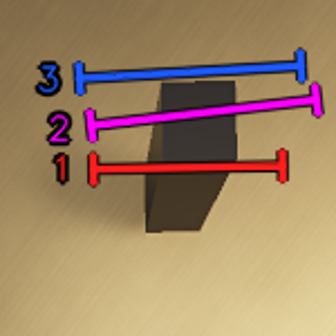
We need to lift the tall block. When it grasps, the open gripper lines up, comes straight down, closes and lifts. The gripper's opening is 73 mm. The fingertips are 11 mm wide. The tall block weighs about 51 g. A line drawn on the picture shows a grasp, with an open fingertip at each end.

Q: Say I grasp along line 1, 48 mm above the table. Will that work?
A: Yes.
